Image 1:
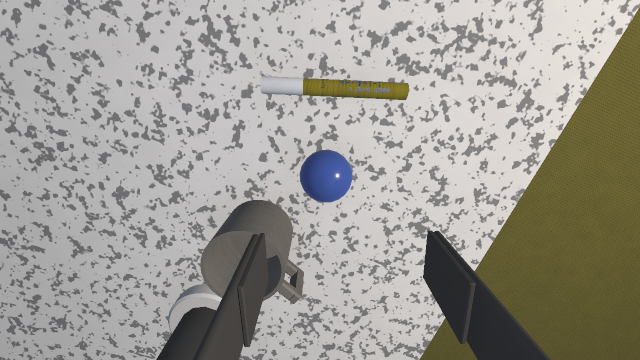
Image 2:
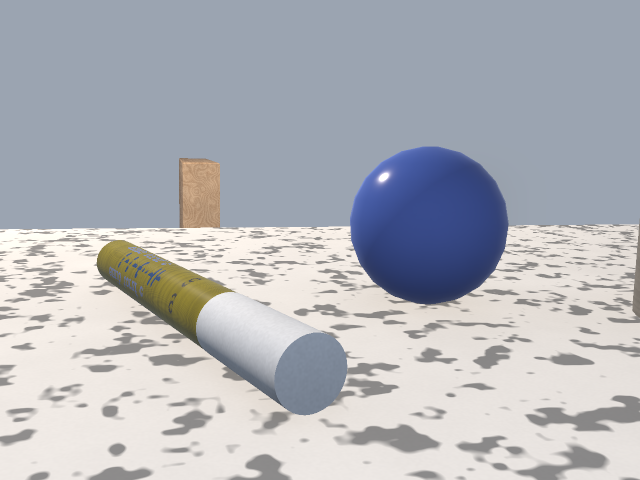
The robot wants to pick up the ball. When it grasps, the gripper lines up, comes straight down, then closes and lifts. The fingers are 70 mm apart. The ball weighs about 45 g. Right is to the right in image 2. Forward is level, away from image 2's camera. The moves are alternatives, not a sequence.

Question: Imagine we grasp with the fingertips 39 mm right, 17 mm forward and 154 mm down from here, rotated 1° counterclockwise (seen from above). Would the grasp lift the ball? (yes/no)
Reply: no

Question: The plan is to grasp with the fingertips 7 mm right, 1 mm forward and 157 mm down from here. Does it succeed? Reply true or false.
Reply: true

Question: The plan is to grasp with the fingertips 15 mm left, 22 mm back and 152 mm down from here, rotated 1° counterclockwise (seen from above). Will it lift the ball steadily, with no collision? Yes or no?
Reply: No

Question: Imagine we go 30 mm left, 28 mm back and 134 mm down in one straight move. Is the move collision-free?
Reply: Yes.

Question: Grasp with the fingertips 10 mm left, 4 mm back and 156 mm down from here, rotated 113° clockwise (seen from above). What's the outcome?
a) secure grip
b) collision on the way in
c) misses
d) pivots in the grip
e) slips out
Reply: b

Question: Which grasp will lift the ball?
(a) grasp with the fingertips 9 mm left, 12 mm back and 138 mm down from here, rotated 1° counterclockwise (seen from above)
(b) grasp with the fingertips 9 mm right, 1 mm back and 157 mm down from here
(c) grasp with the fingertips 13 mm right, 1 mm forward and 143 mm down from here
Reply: (b)

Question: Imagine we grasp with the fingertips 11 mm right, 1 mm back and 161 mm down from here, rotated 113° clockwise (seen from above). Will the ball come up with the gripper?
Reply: Yes

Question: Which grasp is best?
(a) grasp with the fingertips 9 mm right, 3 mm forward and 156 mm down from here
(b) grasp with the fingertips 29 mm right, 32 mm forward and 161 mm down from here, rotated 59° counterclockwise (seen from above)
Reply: (a)

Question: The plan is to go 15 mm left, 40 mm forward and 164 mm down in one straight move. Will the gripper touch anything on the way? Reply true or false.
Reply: true
